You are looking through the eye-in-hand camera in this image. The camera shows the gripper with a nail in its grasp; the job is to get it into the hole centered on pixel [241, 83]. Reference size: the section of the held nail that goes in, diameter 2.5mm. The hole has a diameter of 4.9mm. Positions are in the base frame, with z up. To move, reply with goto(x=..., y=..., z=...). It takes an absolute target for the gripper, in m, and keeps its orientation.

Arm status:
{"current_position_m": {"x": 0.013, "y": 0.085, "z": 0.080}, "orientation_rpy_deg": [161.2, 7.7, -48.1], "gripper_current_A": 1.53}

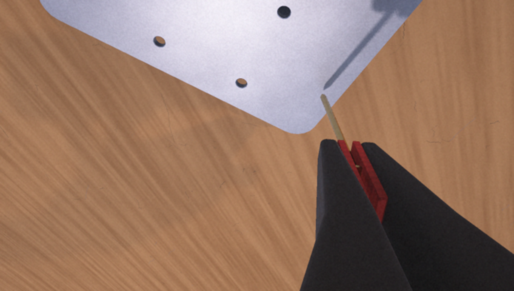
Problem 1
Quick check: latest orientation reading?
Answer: [161.2, 7.7, -48.1]

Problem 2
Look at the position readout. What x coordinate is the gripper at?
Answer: 0.013 m
